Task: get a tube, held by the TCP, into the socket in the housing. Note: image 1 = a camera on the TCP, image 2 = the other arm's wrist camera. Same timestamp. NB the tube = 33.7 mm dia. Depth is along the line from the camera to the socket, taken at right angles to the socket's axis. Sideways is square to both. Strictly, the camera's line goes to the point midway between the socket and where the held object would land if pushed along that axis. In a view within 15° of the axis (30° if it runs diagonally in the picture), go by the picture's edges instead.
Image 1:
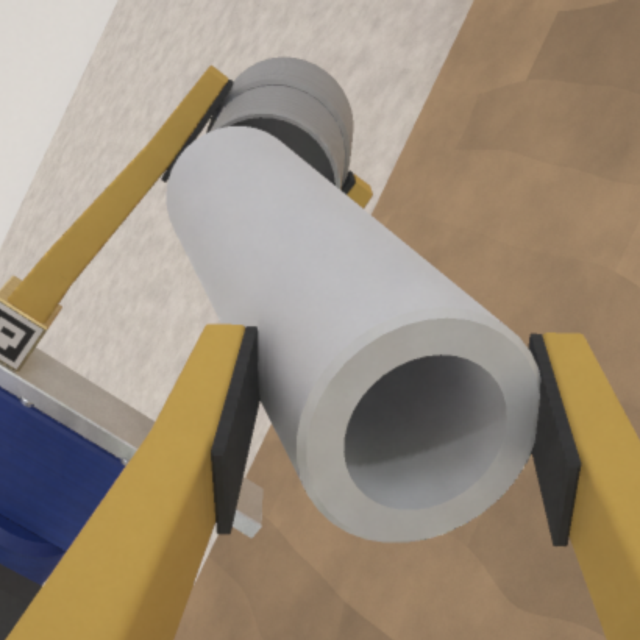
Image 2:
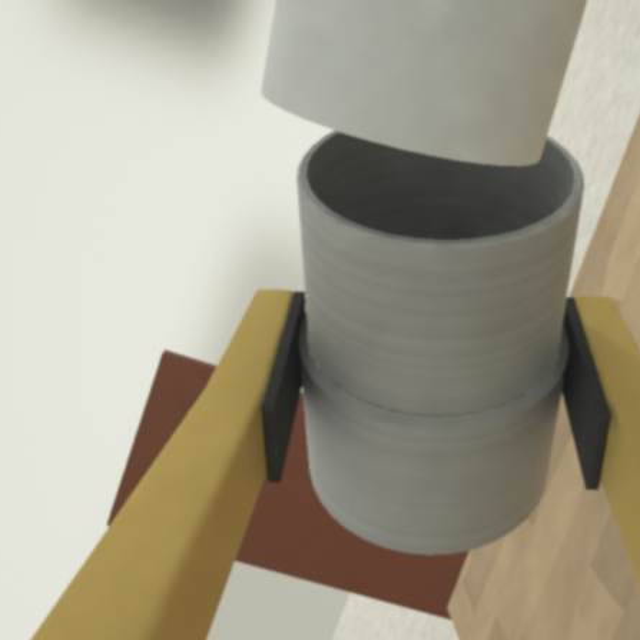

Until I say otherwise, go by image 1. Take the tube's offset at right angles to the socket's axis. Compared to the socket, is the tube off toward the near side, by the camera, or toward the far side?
Toward the far side, 2 mm.
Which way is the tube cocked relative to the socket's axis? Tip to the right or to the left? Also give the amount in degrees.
left, 16°
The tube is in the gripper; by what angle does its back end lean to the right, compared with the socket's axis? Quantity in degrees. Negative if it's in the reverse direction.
16
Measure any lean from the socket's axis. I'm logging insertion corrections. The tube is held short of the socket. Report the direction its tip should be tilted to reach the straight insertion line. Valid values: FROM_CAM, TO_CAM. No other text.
TO_CAM
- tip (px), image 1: (237, 197)
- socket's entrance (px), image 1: (266, 186)
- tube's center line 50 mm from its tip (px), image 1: (288, 262)
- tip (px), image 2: (402, 122)
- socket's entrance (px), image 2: (440, 168)
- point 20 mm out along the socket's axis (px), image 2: (446, 8)
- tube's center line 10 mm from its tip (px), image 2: (422, 35)
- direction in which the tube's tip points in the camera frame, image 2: [-0.23, 0.89, 0.39]
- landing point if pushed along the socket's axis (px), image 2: (401, 182)
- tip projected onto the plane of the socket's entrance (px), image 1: (241, 186)
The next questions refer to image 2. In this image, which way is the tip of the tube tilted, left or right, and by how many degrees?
Left, 12 degrees
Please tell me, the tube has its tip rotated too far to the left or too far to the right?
Too far to the left.
